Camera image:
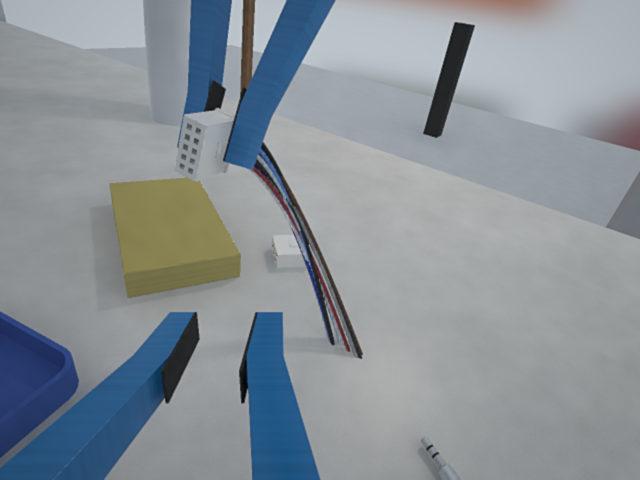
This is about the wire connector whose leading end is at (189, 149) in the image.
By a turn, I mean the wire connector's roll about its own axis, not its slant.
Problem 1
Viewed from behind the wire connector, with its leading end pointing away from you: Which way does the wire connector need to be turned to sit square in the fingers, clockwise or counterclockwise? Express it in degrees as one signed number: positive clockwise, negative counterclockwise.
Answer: 9
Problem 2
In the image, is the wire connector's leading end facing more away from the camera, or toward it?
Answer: toward
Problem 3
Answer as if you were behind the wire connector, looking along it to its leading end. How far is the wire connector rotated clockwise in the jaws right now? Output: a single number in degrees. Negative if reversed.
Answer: -9
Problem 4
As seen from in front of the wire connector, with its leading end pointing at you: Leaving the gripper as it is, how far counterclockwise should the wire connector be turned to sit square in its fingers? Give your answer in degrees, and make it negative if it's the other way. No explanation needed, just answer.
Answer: 9
